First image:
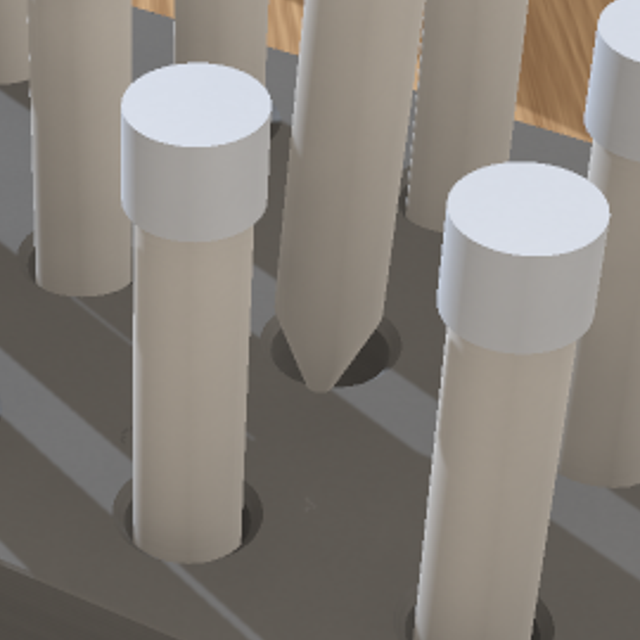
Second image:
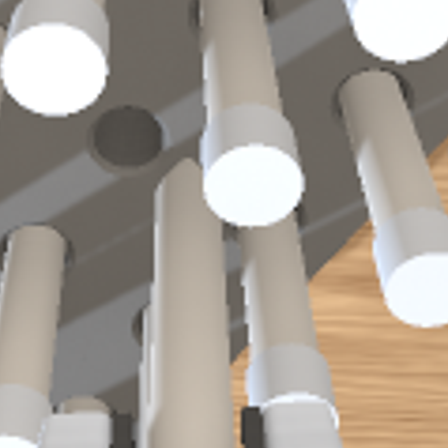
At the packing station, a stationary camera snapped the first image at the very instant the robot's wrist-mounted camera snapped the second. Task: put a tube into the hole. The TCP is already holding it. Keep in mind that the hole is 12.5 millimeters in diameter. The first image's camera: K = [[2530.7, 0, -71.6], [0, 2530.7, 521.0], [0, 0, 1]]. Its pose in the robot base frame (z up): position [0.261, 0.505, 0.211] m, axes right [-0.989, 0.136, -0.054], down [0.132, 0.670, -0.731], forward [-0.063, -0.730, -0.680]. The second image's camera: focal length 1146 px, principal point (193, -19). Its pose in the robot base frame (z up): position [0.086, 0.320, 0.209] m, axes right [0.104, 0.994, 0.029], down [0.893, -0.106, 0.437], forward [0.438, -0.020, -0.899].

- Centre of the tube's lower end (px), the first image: (319, 384)
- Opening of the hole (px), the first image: (330, 342)
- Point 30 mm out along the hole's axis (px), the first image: (347, 104)
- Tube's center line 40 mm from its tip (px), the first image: (359, 44)
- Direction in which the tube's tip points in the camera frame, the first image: [0.01, 0.74, 0.67]
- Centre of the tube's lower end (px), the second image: (187, 164)
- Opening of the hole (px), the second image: (128, 142)
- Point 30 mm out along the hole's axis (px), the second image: (124, 252)
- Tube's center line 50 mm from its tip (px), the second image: (190, 365)
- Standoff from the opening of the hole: 3.1 mm
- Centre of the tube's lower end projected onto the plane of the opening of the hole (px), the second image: (187, 154)
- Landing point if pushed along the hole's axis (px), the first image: (318, 407)
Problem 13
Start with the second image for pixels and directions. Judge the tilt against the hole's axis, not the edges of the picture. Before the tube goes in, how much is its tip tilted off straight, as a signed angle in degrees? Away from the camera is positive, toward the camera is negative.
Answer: +2°
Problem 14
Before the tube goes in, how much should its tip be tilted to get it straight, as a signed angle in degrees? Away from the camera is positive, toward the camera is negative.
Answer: -2°
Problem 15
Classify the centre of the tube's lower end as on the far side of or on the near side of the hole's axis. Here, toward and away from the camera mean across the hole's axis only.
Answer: Far side
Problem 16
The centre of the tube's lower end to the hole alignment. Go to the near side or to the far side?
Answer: Near side
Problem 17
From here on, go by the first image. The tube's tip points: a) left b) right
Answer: a
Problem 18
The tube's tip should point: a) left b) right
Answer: b
